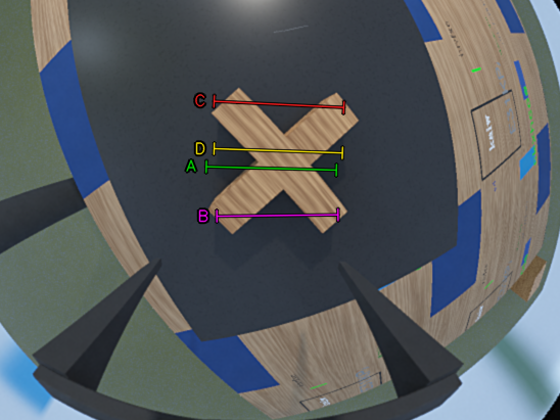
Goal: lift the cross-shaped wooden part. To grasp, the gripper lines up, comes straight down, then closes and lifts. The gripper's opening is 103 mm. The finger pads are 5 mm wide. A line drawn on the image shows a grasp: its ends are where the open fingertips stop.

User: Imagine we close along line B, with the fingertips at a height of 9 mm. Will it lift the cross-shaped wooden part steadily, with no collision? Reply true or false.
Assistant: false
